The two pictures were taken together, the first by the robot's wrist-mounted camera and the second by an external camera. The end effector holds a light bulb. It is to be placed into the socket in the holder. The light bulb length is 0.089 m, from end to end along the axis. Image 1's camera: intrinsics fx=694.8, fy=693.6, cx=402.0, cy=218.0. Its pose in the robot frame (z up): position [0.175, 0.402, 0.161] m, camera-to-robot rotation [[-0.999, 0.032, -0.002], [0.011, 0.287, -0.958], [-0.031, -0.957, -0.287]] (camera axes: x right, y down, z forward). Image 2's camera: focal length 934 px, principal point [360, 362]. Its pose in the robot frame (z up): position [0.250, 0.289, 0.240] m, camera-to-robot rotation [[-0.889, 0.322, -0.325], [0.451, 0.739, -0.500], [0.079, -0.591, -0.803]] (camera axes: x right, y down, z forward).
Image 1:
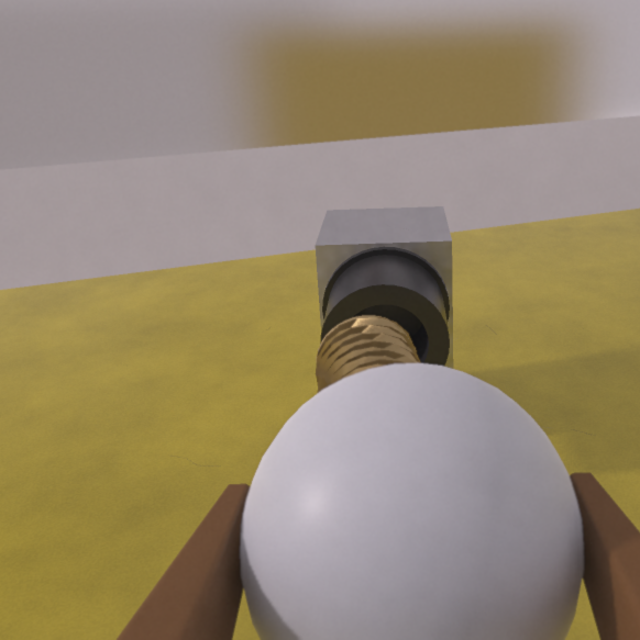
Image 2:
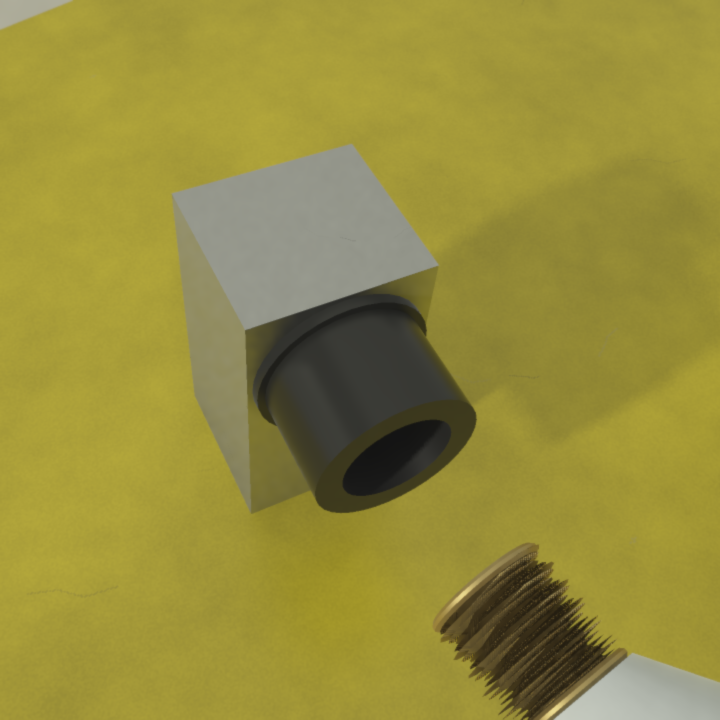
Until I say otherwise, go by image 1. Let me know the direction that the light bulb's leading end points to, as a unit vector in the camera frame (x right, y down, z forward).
[-0.19, -0.33, 0.92]

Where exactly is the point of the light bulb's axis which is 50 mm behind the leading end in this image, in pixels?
[400, 493]

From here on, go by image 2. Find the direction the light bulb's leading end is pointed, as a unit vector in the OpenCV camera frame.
[-0.59, -0.70, 0.39]

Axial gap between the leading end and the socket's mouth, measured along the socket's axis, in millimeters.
38 mm

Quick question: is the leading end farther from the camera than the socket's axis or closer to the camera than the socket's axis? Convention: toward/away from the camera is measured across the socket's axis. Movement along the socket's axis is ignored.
Closer

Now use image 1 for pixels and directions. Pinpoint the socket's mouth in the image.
[385, 344]

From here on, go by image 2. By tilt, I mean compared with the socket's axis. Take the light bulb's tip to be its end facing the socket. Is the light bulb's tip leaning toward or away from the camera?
It's leaning toward the camera.

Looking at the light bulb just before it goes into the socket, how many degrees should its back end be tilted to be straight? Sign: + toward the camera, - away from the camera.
+7°

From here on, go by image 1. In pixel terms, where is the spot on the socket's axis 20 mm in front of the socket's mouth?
[384, 376]

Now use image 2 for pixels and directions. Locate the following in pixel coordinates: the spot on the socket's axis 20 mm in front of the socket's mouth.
[441, 533]

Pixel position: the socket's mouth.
[397, 458]

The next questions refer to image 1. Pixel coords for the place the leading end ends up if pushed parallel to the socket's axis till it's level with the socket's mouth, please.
[369, 299]

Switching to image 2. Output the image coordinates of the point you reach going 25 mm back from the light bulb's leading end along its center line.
[572, 695]

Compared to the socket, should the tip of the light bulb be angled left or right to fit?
Right.

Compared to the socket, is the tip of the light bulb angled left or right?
Left.

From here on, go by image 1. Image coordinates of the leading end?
[364, 357]

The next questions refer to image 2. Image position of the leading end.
[482, 583]

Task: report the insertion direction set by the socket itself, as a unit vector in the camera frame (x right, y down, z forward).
[-0.45, -0.74, 0.50]

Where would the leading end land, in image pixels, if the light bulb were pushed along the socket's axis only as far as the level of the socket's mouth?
[388, 427]

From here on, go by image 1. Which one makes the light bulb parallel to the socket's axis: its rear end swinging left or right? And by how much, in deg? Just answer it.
Left, 10°

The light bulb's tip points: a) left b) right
a
